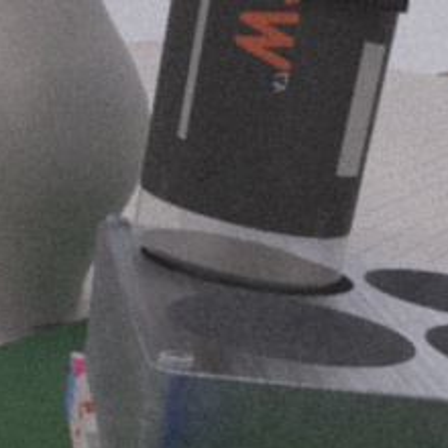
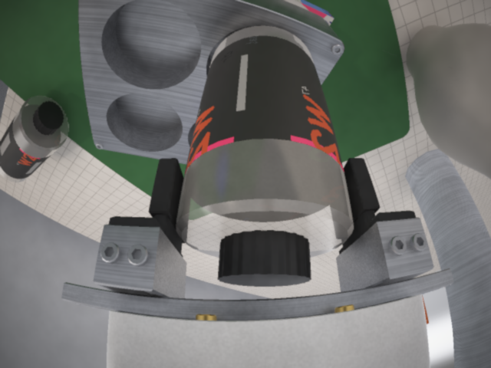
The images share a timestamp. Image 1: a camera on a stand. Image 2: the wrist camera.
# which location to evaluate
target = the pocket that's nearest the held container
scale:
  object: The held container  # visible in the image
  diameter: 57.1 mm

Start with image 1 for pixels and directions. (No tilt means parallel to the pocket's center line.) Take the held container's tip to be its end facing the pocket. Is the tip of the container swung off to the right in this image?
No.
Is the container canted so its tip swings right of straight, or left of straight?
Left
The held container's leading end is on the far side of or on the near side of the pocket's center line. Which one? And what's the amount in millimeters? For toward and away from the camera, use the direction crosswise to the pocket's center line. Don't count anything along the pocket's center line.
far side, 0.9 mm
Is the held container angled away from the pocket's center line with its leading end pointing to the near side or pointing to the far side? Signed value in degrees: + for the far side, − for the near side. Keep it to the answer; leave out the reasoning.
1
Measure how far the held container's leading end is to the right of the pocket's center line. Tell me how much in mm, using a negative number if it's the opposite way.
-3.5
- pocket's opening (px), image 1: (249, 266)
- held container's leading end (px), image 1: (237, 258)
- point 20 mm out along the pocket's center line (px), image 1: (259, 194)
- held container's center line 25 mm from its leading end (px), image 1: (255, 168)
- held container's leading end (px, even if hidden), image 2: (262, 70)
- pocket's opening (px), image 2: (257, 72)
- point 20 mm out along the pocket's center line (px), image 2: (259, 92)
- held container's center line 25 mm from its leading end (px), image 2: (263, 97)
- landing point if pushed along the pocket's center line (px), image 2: (262, 68)
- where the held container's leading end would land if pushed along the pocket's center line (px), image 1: (236, 263)
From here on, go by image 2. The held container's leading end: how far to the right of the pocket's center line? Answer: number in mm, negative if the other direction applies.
2.8
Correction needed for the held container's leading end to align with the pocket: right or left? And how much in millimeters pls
left, 2.8 mm
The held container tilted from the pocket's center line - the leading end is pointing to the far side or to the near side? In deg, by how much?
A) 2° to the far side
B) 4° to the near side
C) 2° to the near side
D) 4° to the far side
C
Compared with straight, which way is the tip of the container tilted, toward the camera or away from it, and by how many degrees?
Toward the camera, 2°
